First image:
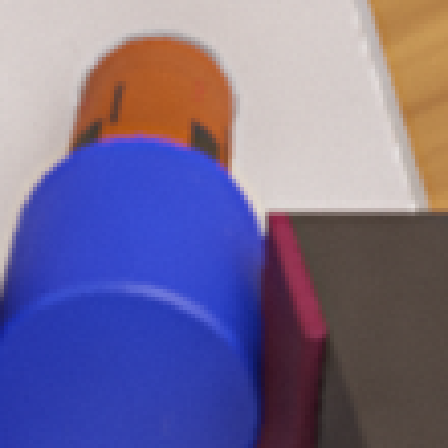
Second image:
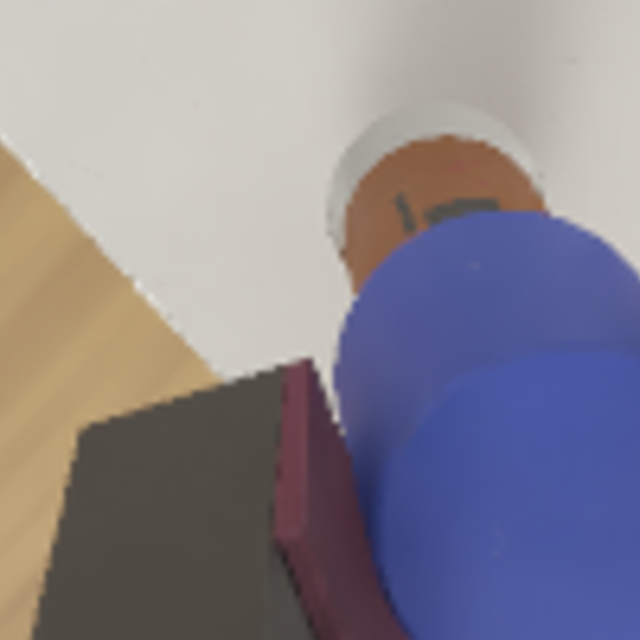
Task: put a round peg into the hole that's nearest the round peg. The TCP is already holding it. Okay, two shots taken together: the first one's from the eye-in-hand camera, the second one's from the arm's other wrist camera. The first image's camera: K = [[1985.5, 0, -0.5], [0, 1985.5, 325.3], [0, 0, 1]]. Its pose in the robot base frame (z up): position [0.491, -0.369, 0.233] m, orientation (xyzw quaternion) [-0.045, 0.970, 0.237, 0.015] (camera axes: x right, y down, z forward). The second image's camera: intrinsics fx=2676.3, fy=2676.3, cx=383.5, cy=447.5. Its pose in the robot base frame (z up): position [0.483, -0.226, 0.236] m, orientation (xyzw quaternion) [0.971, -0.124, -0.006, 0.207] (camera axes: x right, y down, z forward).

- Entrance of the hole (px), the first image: (156, 107)
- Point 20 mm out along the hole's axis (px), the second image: (451, 296)
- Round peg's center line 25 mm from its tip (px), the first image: (143, 206)
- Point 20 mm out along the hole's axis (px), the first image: (160, 182)
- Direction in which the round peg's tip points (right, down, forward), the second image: [-0.10, -0.35, 0.93]
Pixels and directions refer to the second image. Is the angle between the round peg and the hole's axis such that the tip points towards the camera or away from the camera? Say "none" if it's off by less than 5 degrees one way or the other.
none
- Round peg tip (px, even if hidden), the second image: (441, 229)
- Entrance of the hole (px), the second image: (435, 207)
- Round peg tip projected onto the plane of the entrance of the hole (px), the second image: (439, 221)
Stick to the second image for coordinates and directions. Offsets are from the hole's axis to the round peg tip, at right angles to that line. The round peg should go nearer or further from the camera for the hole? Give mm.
Nearer, 1.2 mm.
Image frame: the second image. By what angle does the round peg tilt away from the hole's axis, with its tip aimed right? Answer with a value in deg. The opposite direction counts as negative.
-4
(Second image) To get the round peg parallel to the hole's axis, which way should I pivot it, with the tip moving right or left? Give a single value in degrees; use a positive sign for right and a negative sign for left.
4
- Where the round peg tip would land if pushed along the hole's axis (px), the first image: (157, 96)
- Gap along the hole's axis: 2.0 mm
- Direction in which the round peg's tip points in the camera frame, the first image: [0.12, -0.49, 0.87]
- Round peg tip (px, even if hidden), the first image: (157, 102)
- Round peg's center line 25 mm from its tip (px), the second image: (482, 328)
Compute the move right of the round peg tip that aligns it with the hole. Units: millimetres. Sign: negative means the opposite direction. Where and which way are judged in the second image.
-0.1
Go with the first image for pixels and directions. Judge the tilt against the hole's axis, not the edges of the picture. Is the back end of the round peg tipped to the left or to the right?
left
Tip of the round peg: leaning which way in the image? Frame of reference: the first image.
Right
